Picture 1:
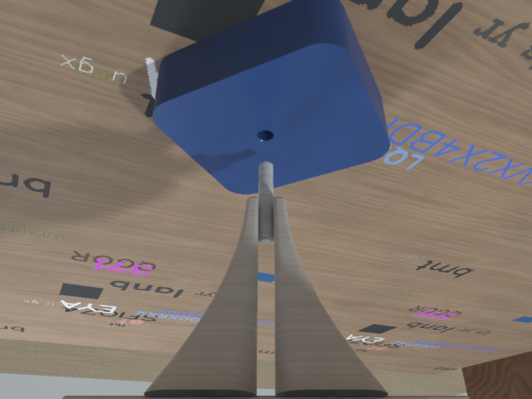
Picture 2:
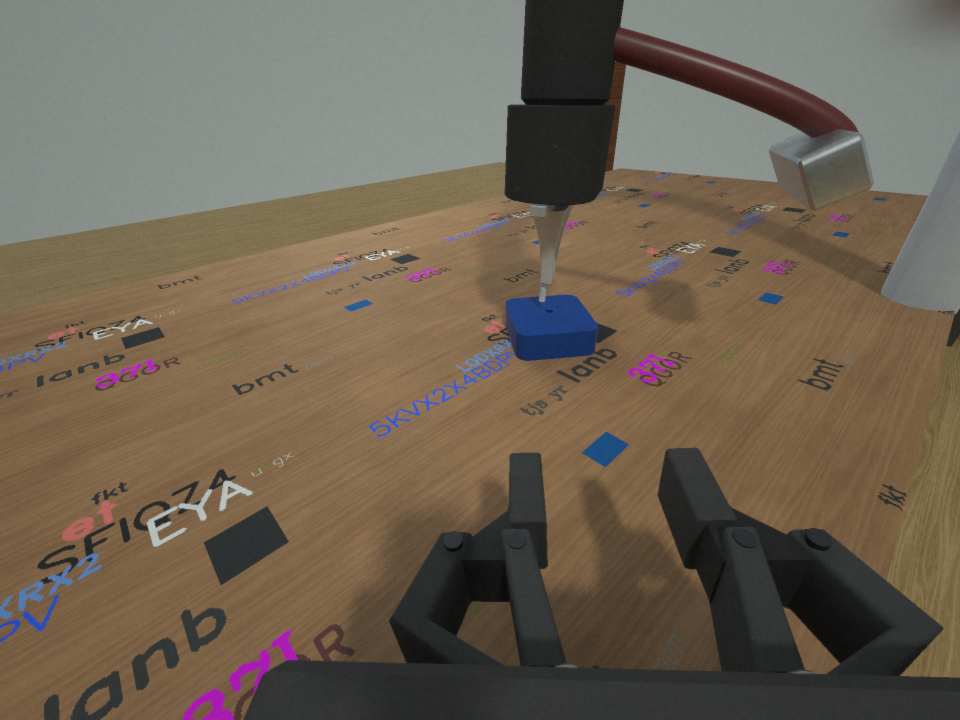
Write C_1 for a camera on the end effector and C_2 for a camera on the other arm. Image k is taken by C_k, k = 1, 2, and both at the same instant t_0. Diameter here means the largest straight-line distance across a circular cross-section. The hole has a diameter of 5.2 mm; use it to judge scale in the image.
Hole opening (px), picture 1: (265, 136)
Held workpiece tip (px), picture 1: (266, 164)
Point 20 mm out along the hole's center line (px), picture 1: (266, 190)
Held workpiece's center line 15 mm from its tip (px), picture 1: (266, 204)
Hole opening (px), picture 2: (549, 311)
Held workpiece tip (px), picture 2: (542, 301)
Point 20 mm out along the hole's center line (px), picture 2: (550, 285)
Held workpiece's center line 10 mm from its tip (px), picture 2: (543, 288)
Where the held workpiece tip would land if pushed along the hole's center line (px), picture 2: (541, 310)
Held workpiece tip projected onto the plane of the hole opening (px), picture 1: (265, 147)

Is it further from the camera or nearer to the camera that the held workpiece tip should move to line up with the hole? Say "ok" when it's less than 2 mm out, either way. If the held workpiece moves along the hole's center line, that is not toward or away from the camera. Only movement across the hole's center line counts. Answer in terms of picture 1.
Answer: Nearer

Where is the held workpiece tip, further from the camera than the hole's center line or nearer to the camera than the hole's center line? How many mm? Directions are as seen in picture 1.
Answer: 5.7 mm further

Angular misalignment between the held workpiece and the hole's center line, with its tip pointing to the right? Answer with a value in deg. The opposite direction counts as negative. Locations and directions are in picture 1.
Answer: 1

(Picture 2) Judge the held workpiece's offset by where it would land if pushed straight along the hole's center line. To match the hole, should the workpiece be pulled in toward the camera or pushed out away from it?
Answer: Pulled in
